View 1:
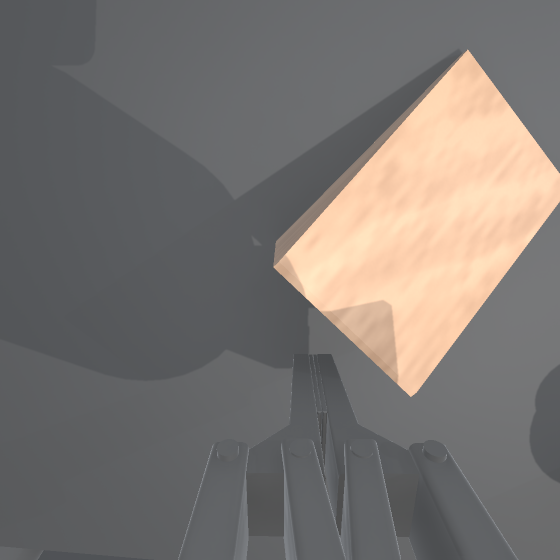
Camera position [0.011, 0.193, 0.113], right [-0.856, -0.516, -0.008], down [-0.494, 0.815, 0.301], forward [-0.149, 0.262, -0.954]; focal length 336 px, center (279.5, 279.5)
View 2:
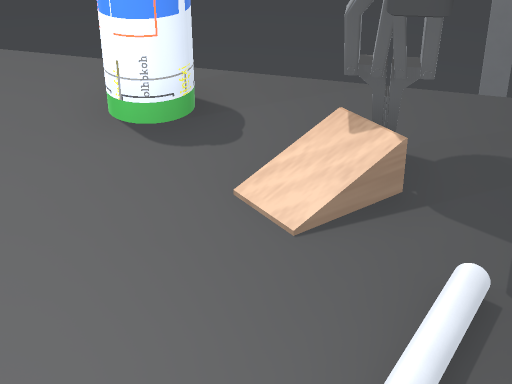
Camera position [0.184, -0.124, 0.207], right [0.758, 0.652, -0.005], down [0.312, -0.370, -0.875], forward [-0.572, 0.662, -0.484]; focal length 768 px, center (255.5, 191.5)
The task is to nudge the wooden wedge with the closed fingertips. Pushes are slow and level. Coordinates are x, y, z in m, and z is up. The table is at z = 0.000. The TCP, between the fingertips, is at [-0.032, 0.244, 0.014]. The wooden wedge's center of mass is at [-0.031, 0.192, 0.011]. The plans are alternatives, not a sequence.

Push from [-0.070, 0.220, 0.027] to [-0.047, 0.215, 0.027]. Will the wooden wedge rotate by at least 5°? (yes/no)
yes

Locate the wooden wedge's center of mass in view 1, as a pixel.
[401, 244]

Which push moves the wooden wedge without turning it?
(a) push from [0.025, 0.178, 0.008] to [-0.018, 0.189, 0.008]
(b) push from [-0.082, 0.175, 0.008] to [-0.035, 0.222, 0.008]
(a)

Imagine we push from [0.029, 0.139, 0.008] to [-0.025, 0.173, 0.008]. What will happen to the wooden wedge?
It slides, and turns clockwise by about 25° (seen from above).

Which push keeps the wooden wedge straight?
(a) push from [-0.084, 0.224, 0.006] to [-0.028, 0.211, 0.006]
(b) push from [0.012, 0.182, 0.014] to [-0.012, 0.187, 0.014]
(b)

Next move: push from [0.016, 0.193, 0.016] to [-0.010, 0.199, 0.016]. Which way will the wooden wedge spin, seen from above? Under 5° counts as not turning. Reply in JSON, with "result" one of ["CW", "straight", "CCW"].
{"result": "CCW"}

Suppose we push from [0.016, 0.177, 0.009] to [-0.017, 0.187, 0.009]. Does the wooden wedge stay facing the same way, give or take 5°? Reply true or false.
true

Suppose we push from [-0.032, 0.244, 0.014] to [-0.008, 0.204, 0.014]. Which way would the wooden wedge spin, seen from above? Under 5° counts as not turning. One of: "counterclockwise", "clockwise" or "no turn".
clockwise

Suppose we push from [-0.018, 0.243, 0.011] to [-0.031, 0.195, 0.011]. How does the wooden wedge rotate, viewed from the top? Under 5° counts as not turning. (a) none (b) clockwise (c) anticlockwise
a

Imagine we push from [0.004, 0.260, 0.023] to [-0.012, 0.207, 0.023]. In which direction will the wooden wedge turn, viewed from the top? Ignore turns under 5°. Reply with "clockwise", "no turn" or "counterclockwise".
clockwise
